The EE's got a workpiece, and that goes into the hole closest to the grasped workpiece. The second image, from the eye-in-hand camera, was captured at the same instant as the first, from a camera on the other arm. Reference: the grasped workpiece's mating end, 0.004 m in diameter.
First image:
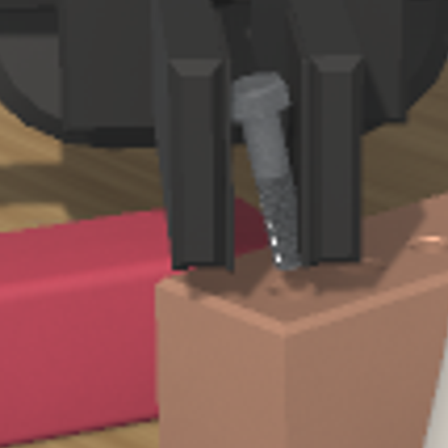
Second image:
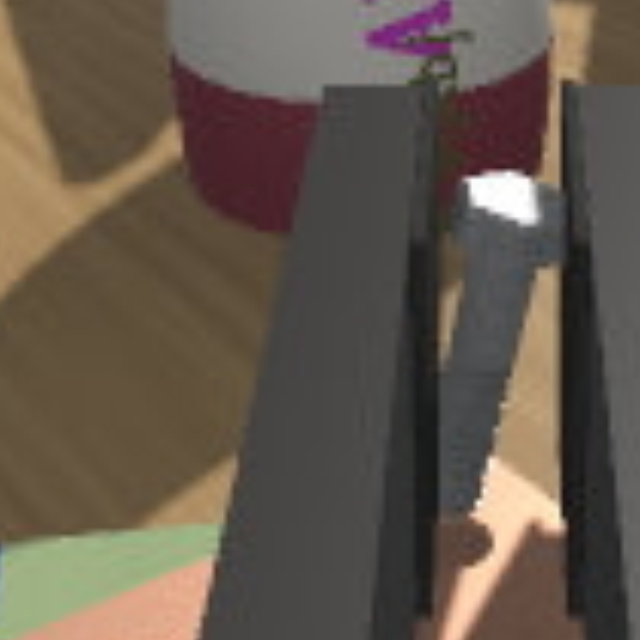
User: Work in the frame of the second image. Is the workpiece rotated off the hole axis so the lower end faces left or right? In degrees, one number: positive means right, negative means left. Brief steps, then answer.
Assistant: Lower end at (447, 497)
10 mm back along its center line: (482, 352)
If it were straight, that would be at (445, 349)
The difference has a component of 36.8 px right
At about 17.86 px/mm, that's 36.8 / 17.86 = 2.1 mm
Its upper end leans asin(2.1 / 10) = 12° that way, so its lower end points left
Answer: -12
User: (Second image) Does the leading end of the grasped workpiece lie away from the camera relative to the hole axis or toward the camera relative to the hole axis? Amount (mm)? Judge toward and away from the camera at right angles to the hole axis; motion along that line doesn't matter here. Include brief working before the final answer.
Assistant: The second image: lower end at (447, 497), hole at (448, 541)
The first image: lower end at (292, 263), hole at (292, 288)
Let g be the gap along the axis, d the offset away from the second image's camera, and s the offset to the right in the second image
s ≈ 0.0 mm
In the second image it looks 2.5 mm out along the axis: 0.8 g + 0.59 d = 2.5
In the first image it looks 2.7 mm out along the axis: 0.94 g - 0.34 d - 0.04 s = 2.7
Solving: g = 3.0 mm, d = 0.2 mm
Answer: Away, 0.2 mm
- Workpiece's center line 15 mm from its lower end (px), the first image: (262, 128)
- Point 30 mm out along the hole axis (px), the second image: (442, 67)
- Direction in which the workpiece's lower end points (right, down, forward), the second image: [-0.21, 0.89, 0.42]
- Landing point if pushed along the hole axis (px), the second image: (448, 539)
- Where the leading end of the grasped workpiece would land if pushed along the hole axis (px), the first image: (292, 289)
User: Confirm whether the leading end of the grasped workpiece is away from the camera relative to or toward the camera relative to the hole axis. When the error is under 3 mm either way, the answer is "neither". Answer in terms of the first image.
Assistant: neither
